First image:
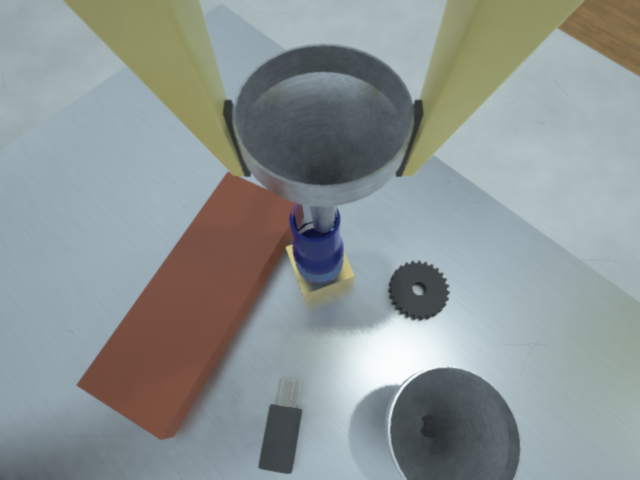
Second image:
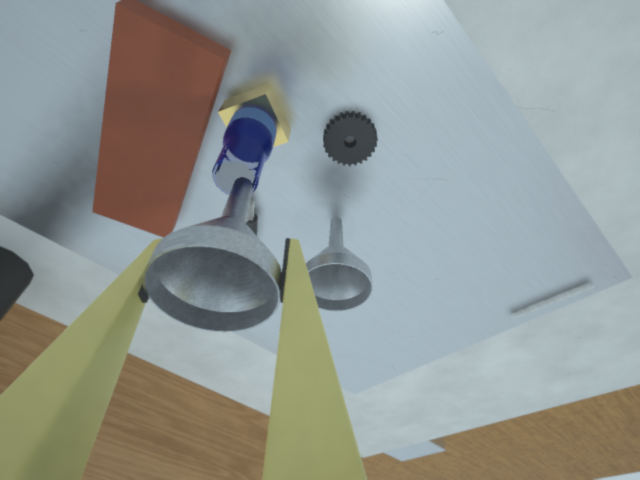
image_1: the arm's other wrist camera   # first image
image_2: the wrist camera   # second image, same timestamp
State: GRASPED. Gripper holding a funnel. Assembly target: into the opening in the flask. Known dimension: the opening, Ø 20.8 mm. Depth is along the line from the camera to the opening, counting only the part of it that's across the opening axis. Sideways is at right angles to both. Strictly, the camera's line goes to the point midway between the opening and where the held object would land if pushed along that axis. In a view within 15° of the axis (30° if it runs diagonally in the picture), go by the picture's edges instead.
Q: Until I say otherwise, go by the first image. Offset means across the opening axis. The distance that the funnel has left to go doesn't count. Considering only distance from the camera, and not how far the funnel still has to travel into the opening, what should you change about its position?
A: Move it farther from the camera
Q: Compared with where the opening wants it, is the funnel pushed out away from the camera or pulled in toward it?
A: Pulled in
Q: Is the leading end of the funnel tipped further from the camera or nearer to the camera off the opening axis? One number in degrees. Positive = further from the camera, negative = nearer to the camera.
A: 0
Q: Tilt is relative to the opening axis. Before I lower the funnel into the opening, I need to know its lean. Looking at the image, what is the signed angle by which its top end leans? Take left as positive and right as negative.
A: -2°
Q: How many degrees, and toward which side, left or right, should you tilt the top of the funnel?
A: 2 degrees, left
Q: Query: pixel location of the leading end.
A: (323, 223)
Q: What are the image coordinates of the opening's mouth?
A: (314, 218)
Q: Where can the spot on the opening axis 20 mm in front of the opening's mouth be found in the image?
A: (312, 197)
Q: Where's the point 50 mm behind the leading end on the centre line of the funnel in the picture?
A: (323, 159)
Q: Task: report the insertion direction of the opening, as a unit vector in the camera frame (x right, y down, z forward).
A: [0.03, 0.37, 0.93]
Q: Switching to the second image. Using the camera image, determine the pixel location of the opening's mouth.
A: (235, 178)
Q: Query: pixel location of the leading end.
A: (243, 184)
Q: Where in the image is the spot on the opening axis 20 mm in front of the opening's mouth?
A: (226, 201)
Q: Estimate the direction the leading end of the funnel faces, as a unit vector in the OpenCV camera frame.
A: [0.00, -0.68, 0.73]
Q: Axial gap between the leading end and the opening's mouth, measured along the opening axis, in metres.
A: 0.001 m
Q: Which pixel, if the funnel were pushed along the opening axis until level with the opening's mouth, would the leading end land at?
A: (243, 183)
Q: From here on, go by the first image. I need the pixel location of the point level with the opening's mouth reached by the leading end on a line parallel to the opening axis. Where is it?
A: (323, 224)
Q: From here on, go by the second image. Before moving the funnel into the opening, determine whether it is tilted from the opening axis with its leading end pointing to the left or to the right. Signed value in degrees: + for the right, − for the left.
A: -2
